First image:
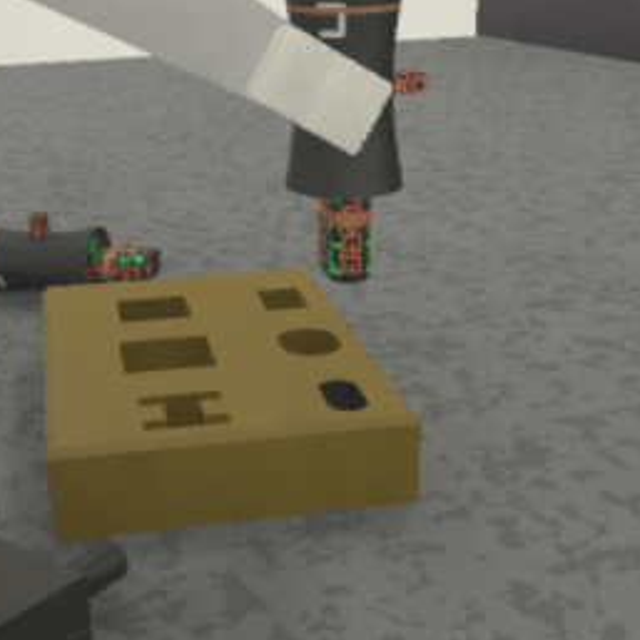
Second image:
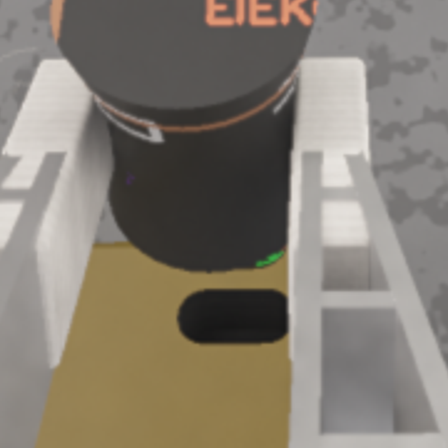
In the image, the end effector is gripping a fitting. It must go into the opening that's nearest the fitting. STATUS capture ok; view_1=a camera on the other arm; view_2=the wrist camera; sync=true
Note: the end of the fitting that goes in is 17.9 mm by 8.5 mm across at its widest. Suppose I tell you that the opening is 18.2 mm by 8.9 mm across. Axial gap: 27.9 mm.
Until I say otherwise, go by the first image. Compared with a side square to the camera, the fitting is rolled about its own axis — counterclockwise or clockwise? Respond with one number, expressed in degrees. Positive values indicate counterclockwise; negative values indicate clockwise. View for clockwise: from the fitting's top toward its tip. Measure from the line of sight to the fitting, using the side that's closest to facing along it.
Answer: 14

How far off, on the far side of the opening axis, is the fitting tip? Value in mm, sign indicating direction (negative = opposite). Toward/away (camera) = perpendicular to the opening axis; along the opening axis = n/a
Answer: 0
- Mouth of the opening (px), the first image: (342, 395)
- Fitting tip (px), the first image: (343, 271)
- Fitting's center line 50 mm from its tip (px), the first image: (343, 21)
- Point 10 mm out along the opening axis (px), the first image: (342, 352)
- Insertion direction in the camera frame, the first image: [0.02, 0.92, 0.39]
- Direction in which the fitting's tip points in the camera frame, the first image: [0.02, 0.92, 0.39]
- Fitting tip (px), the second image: (224, 241)
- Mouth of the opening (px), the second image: (236, 316)
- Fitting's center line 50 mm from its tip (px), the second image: (192, 50)
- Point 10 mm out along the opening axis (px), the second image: (232, 291)
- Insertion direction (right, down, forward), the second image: [-0.03, 0.57, 0.82]
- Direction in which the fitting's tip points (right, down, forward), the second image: [-0.03, 0.57, 0.82]
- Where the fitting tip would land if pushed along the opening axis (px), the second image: (236, 315)
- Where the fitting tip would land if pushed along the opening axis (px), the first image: (343, 394)
